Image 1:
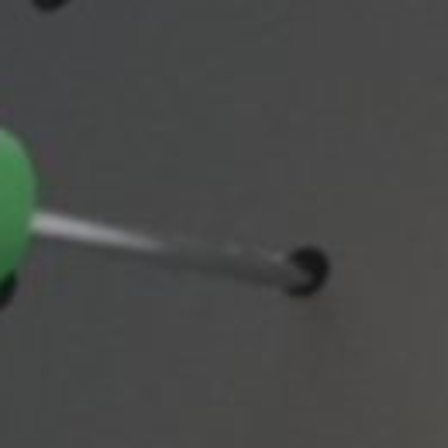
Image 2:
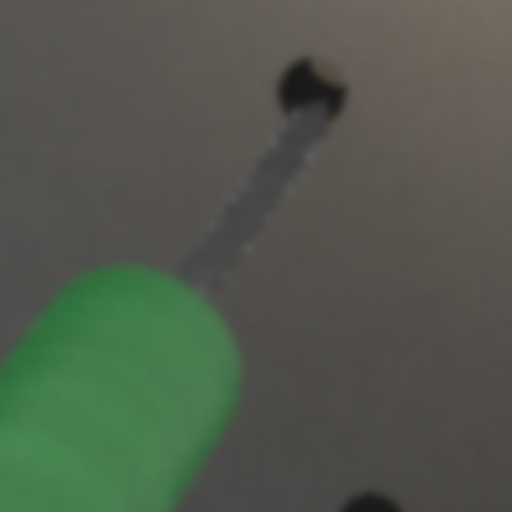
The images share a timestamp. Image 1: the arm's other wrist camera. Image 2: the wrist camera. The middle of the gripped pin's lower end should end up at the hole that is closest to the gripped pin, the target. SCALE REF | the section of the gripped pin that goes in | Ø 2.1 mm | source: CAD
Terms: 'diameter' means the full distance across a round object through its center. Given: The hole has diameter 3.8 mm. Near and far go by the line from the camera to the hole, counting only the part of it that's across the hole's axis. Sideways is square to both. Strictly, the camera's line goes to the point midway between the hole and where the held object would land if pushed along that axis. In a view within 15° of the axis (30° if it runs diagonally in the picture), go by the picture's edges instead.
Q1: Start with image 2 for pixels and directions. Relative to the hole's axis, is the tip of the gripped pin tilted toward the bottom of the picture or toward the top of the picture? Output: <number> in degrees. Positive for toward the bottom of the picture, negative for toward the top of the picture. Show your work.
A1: Tip at (324, 103)
30 mm back along its center line: (156, 340)
If it were straight, that would be at (275, 176)
The difference has a component of 170.6 px toward the bottom of the picture
At about 21.31 px/mm, that's 170.6 / 21.31 = 8.0 mm
Its rear end leans asin(8.0 / 30) = 15° that way, so its tip points toward the top of the picture
Final answer: -15

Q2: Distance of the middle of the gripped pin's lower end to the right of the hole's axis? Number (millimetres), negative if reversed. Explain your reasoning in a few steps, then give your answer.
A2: Tip at (324, 103), hole at (311, 92)
Gap along the axis ≈ 0.2 mm
Pushed straight in, it lands at (325, 102)
Its miss has a component of 13.1 px to the right
Scale that way ≈ 18.61 px/mm
Offset = 13.1 / 18.61 = 0.7 mm
Final answer: 0.7
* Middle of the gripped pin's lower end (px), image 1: (310, 279)
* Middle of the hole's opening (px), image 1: (304, 272)
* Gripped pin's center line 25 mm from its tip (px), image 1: (61, 229)
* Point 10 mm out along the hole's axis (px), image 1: (245, 214)
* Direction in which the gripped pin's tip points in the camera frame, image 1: [0.51, 0.27, 0.82]
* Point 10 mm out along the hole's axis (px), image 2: (296, 113)
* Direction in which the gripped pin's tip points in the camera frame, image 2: [0.26, -0.52, 0.81]
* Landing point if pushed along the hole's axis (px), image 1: (311, 280)

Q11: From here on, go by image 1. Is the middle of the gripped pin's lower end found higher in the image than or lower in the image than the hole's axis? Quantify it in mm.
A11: Lower, 0.1 mm
